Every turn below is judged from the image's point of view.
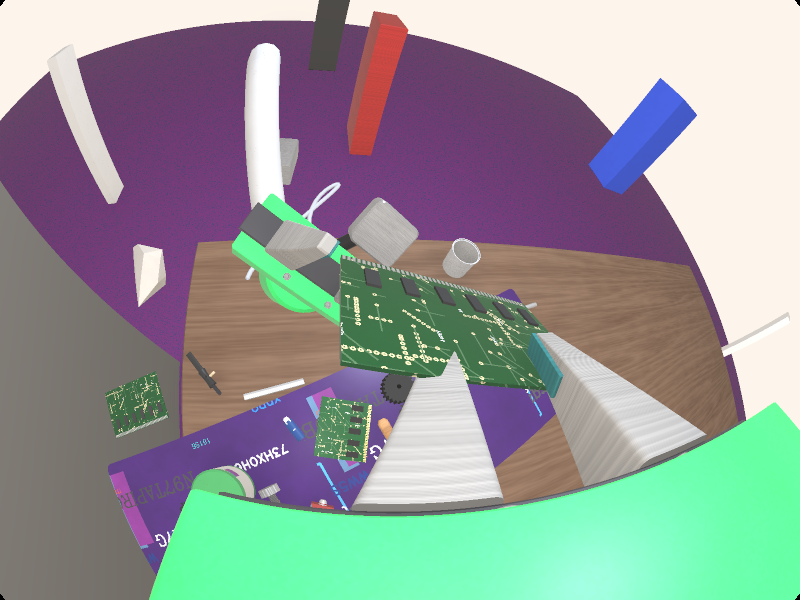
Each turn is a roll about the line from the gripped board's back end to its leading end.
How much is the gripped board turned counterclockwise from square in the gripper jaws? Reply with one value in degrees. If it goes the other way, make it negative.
-20
